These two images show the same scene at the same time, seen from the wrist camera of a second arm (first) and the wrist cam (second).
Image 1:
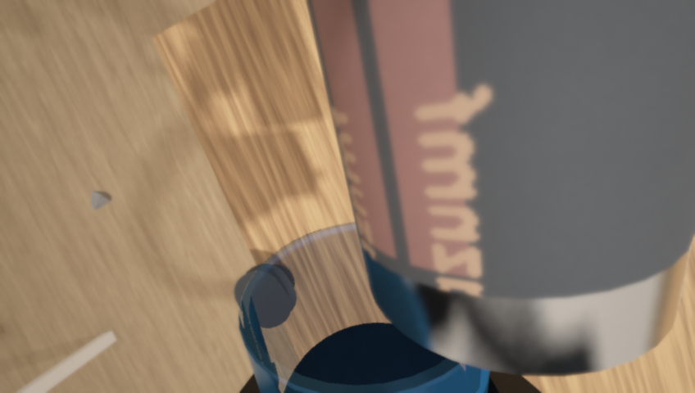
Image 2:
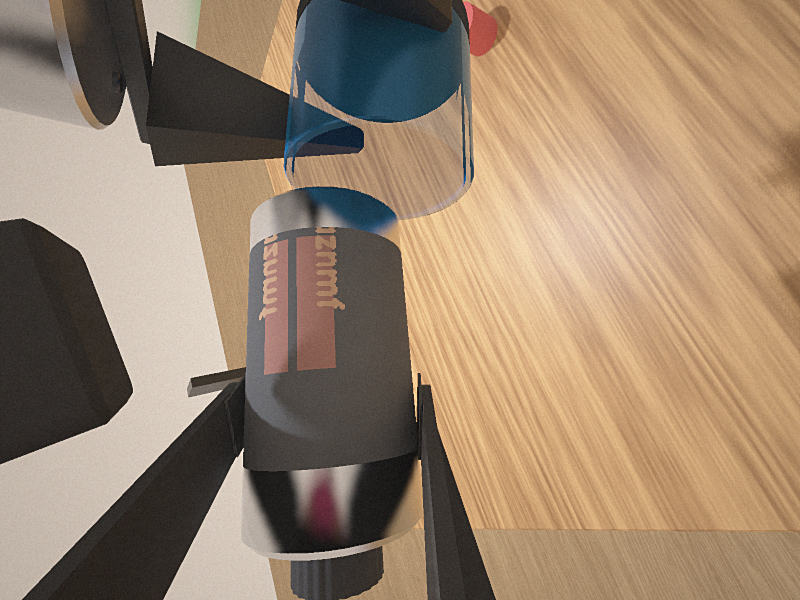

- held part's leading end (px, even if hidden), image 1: [494, 270]
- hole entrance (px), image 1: [362, 278]
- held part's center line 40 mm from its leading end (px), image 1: [483, 39]
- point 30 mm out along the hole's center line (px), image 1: [347, 144]
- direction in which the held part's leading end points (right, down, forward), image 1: [0.20, 0.92, 0.35]
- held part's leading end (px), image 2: [327, 223]
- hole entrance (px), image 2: [380, 182]
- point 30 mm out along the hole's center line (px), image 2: [377, 283]
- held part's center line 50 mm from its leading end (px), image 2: [332, 375]
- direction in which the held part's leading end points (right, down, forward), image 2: [-0.08, -0.96, 0.27]
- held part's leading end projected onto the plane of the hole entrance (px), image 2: [328, 210]
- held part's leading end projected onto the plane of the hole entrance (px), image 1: [493, 289]
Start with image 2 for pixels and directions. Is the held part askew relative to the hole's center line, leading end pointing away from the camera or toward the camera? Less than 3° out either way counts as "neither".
away
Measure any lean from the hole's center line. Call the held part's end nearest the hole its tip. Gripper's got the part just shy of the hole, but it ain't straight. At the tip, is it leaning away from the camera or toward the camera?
Away
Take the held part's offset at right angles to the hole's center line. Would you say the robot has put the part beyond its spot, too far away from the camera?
Yes
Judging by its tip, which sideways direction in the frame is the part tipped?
Left
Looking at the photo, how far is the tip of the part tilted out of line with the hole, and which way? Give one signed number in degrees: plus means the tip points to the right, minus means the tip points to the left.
-5°
